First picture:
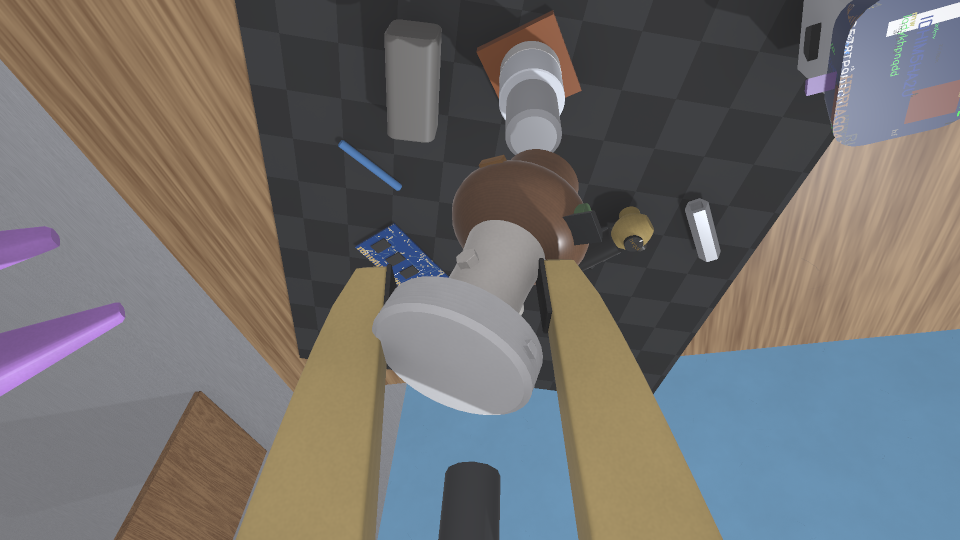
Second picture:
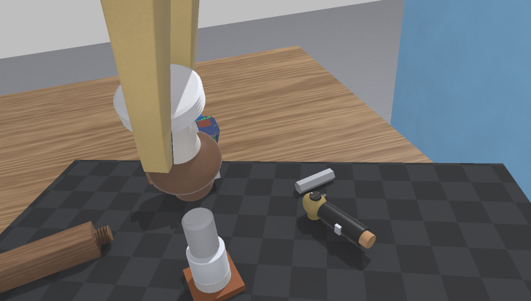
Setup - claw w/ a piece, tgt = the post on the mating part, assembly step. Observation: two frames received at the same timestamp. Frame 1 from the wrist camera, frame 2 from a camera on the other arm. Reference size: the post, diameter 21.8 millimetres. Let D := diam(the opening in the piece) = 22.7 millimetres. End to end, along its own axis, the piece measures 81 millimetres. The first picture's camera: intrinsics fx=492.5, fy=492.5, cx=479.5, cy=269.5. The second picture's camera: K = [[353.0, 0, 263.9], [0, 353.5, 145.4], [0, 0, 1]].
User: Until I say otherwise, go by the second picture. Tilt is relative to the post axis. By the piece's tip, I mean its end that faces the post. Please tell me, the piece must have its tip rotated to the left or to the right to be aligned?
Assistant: To the left.
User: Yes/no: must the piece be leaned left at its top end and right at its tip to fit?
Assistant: no
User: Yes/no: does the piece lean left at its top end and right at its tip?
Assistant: yes
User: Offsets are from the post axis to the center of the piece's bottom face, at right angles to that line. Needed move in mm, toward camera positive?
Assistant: 1 mm
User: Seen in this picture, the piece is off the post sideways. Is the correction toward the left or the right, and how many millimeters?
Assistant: Toward the left, 3 mm
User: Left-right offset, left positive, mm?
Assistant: -3 mm
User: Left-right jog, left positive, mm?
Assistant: 3 mm
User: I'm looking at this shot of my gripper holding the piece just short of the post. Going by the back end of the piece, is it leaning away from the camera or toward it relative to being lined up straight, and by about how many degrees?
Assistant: Toward the camera, 18°
